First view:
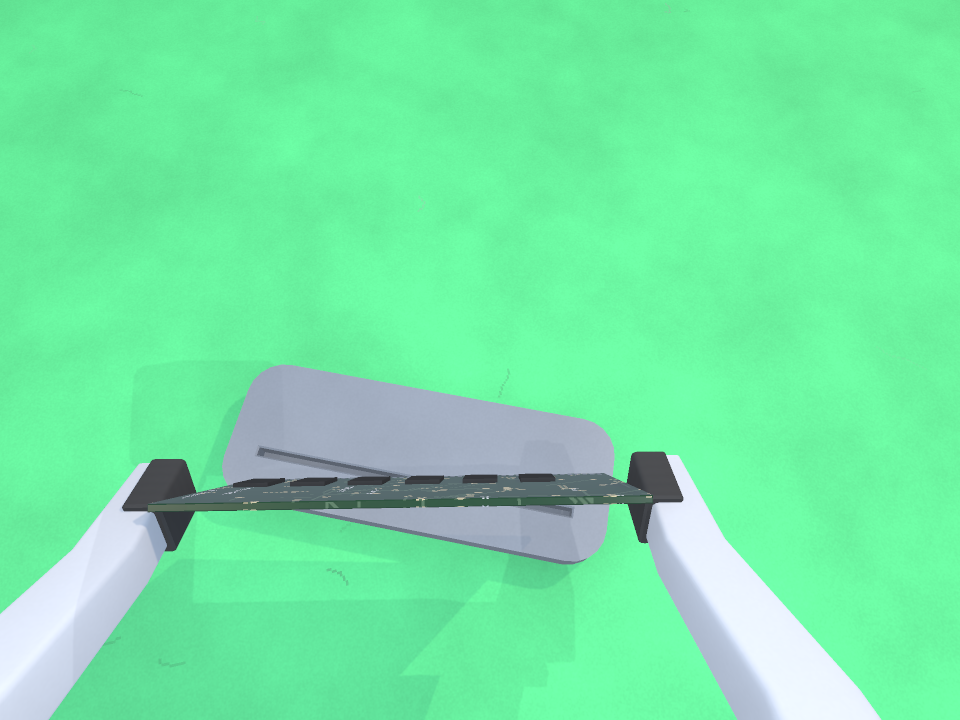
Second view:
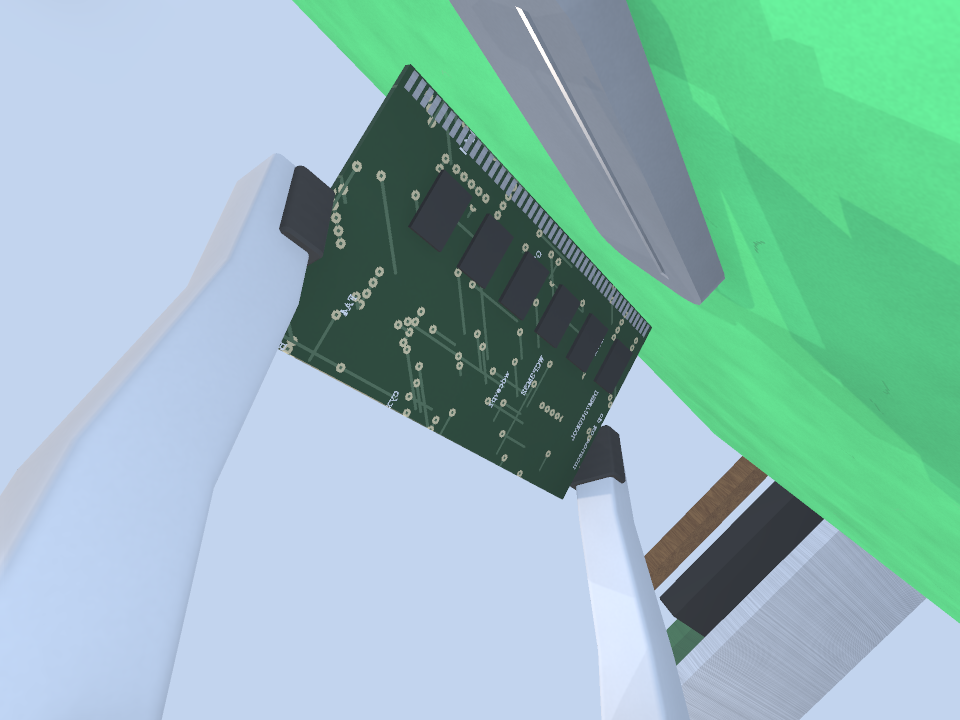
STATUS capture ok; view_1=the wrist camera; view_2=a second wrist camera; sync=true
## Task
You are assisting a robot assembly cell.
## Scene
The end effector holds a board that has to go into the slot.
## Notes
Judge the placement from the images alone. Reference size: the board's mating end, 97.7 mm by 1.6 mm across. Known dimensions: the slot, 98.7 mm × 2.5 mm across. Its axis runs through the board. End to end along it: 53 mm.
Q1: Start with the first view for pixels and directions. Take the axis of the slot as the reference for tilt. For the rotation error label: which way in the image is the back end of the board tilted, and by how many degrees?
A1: Left, 2°
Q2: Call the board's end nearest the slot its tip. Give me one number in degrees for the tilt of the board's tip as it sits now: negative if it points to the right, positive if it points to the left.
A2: -2°
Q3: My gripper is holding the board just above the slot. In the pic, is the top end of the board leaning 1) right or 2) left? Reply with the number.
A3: 2
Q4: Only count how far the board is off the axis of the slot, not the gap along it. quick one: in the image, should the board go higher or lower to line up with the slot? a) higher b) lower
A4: a
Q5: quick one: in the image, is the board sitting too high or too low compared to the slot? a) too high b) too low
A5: b
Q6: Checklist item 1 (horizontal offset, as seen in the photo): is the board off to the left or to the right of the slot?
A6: Right
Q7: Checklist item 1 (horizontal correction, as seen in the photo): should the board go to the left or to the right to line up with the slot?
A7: Left
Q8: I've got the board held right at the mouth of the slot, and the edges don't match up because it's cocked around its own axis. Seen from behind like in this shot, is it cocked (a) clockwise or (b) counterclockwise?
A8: b
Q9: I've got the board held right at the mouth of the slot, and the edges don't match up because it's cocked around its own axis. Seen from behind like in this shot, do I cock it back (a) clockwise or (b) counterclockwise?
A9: a
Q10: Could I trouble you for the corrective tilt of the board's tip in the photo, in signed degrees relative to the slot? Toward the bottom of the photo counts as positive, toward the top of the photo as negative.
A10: +18°
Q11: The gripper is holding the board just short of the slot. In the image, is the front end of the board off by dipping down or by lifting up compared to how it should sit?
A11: up
